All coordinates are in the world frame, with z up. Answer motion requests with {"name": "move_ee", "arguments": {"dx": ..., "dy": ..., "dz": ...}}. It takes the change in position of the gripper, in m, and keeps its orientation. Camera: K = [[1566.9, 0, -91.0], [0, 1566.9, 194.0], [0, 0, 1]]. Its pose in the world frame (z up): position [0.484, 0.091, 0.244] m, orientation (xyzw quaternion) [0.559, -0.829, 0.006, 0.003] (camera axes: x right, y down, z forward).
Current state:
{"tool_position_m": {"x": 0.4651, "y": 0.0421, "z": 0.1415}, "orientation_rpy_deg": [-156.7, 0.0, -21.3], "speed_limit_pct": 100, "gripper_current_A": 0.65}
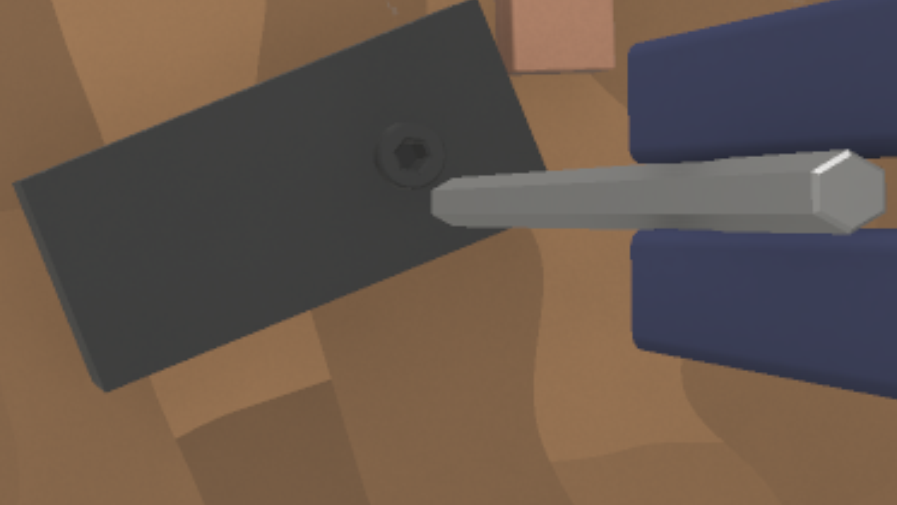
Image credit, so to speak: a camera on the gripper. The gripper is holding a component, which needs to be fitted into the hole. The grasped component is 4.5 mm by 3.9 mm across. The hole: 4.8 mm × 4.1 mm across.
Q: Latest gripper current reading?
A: 0.65 A

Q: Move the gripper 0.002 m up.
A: {"name": "move_ee", "arguments": {"dx": 0.0000, "dy": 0.0000, "dz": 0.0020}}
